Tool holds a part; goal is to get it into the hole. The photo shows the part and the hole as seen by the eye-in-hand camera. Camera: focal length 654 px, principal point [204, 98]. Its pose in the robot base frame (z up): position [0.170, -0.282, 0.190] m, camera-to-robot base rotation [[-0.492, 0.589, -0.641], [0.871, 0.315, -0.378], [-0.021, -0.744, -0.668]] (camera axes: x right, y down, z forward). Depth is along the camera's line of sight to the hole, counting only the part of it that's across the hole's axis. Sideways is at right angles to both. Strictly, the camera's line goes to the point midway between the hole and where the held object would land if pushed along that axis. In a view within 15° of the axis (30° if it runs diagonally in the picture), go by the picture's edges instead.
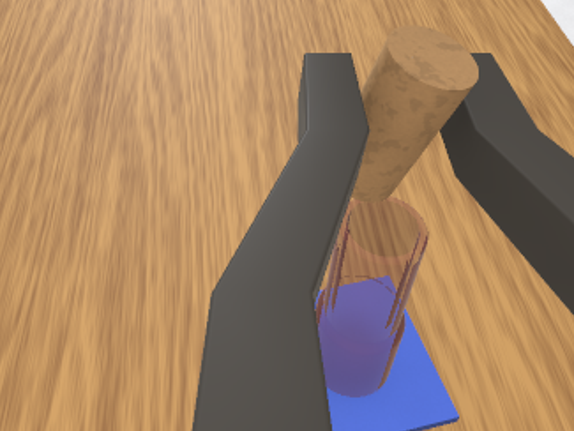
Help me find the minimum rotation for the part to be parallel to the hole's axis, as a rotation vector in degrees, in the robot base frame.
[13, 4, 0]
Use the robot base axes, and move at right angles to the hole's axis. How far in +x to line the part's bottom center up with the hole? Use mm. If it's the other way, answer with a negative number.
-3.2
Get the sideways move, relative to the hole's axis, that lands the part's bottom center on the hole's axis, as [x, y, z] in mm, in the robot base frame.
[-3.2, 7.2, 0.0]
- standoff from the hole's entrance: 18.4 mm
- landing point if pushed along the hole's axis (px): [349, 224]
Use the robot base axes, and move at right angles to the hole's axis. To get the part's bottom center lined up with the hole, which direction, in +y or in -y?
+y
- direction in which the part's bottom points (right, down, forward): [-0.22, 0.69, 0.69]
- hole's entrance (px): [383, 227]
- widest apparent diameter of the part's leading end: 73 px
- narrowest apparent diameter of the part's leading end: 49 px
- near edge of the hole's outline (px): [377, 255]
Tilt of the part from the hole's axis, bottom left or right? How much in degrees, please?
14° left
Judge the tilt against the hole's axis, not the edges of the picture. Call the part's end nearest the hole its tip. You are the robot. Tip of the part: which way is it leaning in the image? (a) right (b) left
b
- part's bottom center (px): [360, 173]
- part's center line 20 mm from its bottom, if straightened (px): [374, 106]
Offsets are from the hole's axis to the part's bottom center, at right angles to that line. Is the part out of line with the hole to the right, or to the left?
left
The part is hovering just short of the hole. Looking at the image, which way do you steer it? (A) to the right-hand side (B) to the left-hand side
A
